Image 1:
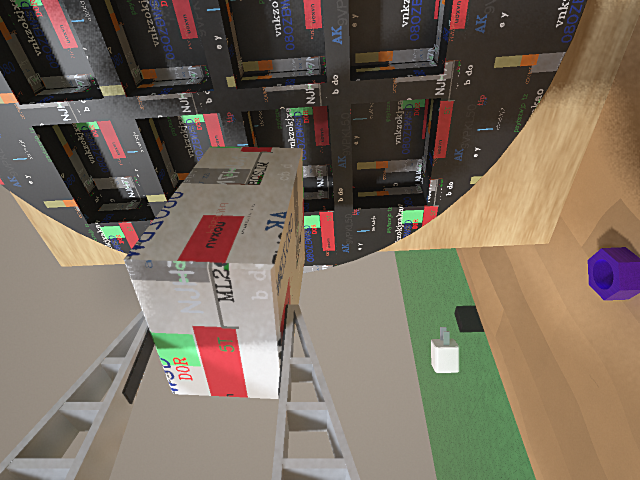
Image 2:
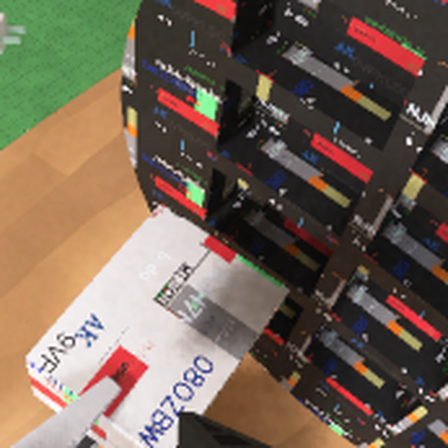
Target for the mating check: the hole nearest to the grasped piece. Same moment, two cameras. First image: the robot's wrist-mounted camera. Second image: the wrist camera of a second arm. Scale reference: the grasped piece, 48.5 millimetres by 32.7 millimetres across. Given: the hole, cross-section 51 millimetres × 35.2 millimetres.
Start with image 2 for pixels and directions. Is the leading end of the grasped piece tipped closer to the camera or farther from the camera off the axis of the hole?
farther
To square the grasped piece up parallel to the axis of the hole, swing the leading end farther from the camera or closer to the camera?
closer
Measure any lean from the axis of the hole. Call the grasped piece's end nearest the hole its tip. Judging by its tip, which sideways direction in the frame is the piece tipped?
Left
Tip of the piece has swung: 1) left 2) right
1
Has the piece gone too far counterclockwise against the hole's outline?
No
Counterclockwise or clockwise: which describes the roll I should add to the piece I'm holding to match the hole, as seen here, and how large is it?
Counterclockwise, 4°.
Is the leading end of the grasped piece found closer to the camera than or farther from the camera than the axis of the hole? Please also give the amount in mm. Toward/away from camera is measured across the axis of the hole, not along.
9.4 mm closer
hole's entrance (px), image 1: (292, 165)
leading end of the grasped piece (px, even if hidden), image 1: (262, 205)
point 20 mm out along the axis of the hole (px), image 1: (288, 189)
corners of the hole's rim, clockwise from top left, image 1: (241, 111), (328, 105), (334, 210), (262, 214)
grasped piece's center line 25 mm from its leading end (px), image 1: (249, 242)
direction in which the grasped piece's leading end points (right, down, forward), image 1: [0.05, -0.57, 0.82]
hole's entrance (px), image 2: (264, 234)
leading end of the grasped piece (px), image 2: (216, 268)
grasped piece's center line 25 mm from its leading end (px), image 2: (173, 322)
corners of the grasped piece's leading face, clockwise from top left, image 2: (164, 204), (288, 287), (262, 327), (154, 252)
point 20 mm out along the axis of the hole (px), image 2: (230, 270)
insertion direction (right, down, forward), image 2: [0.67, -0.70, 0.26]
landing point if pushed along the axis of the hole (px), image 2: (264, 216)
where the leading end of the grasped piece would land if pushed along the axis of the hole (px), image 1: (270, 170)
